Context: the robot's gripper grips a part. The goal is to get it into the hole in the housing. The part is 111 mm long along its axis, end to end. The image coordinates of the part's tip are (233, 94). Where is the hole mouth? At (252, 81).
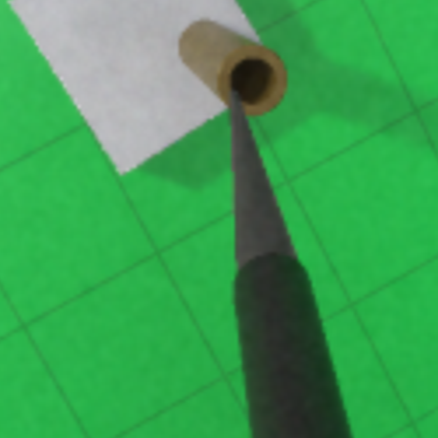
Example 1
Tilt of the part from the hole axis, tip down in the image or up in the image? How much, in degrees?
Up, 13°
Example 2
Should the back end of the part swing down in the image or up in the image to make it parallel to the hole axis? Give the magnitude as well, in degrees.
Up, 13°
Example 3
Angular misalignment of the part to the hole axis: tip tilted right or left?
Right
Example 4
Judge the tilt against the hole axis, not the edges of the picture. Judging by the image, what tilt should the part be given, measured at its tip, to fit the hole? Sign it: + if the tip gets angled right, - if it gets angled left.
-6°
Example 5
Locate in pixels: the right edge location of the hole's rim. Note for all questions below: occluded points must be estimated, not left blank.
(276, 80)
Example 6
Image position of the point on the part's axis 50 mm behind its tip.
(266, 259)
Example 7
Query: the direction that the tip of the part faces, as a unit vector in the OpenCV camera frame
[-0.03, -0.32, 0.95]
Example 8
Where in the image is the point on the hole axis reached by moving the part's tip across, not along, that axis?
(268, 92)
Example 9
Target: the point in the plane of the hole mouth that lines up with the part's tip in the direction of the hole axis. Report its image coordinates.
(220, 82)
